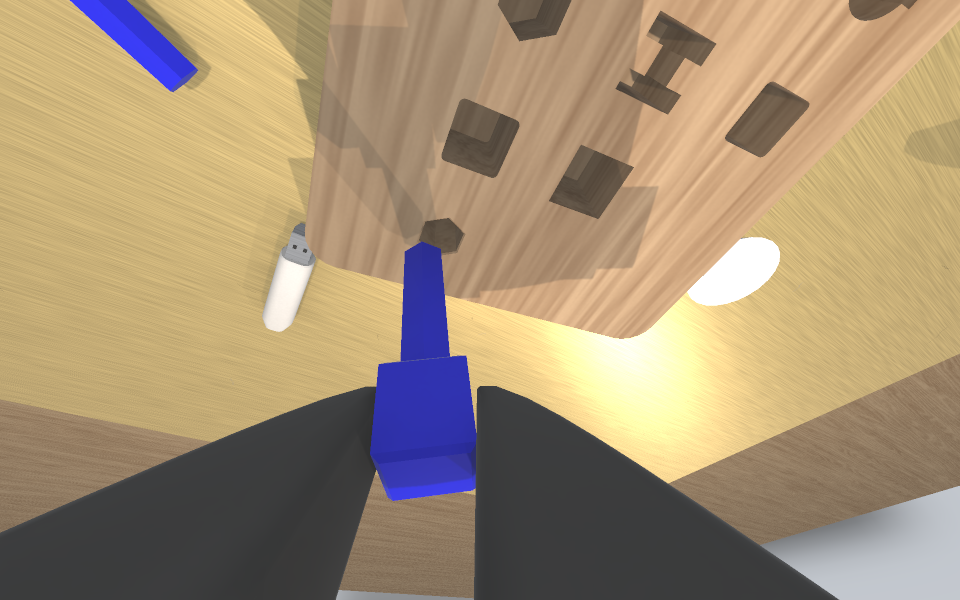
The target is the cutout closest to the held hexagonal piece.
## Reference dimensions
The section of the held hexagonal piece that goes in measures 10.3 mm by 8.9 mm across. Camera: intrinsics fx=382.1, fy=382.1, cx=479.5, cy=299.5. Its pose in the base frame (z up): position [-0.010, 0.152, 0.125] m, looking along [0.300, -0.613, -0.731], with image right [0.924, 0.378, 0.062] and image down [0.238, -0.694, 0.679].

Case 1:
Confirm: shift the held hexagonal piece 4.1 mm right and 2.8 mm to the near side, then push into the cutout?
Not yet. Tilt the held hexagonal piece's rear end 3° left, pivoting on its leading end. Roll it 22° clockwise, as seen from its rear end. Then make that move, and guide it straight in.
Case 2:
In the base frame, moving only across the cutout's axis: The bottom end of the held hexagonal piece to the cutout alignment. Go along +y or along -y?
+y
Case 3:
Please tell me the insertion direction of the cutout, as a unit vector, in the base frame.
[0.00, 0.00, -1.00]
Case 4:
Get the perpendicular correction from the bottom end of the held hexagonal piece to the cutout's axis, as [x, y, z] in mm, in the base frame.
[3.2, 3.8, 0.0]
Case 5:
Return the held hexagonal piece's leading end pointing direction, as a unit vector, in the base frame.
[-0.05, -0.04, -1.00]
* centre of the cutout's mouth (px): (441, 237)
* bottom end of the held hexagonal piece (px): (423, 258)
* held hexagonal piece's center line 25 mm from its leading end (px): (425, 329)
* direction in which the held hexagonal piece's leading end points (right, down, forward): [-0.12, -0.66, 0.74]
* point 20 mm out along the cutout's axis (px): (440, 288)
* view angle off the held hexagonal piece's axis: 35°
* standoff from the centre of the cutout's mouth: 5.7 mm
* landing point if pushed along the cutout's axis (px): (424, 245)
